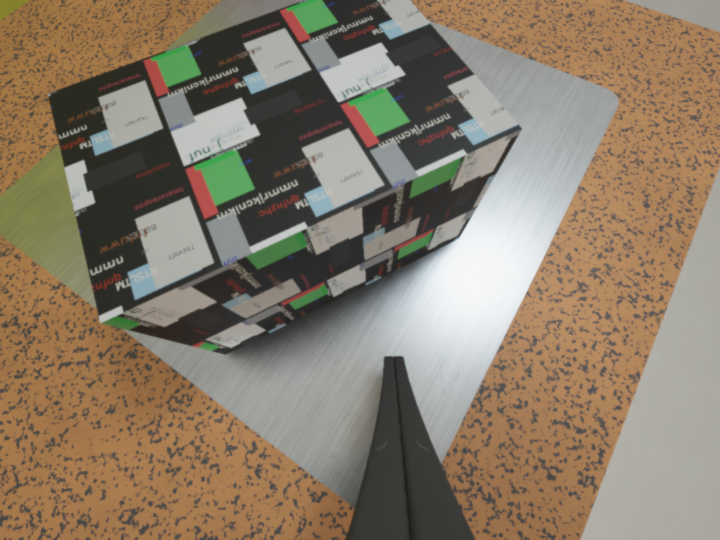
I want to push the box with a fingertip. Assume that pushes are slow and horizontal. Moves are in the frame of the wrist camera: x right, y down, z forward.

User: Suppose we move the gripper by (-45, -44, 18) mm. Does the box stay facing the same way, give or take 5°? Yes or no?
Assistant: No
